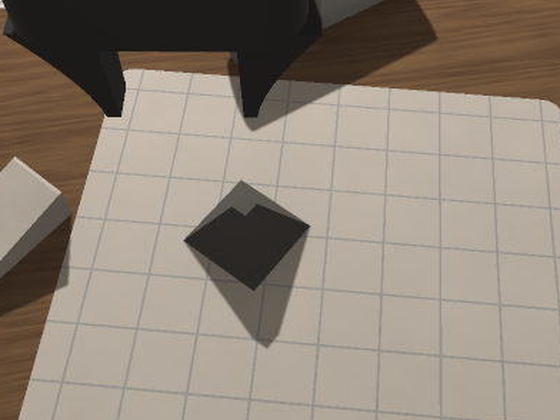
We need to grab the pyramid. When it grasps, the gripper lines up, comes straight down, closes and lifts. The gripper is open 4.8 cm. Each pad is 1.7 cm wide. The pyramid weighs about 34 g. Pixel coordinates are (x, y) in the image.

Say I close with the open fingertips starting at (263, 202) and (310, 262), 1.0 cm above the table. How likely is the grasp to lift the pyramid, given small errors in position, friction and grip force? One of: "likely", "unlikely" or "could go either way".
unlikely
